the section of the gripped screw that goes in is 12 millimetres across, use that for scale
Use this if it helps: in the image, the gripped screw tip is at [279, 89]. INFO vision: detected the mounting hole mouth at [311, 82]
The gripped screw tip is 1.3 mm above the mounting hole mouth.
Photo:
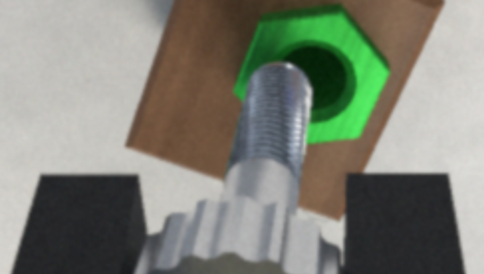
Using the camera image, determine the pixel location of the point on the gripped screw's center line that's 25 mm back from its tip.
[266, 157]
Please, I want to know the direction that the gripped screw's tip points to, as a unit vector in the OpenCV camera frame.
[0.04, -0.53, 0.85]
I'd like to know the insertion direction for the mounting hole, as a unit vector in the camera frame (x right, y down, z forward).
[0.01, -0.50, 0.87]
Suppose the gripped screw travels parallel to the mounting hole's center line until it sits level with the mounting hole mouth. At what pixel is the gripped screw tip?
[279, 87]
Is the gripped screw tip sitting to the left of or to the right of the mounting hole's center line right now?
Left
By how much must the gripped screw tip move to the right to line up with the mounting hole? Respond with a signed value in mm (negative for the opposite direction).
+6
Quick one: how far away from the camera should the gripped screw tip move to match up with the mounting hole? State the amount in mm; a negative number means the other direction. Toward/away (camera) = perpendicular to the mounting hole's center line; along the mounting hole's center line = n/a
-1
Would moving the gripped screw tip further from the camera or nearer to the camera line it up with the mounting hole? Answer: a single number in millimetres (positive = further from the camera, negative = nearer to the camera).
-1
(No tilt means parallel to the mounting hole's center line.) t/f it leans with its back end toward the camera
false
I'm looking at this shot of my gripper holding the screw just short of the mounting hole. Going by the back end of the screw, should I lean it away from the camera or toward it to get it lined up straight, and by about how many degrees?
Toward the camera, 2°
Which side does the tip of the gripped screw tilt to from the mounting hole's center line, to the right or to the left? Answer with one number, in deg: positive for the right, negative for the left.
+2
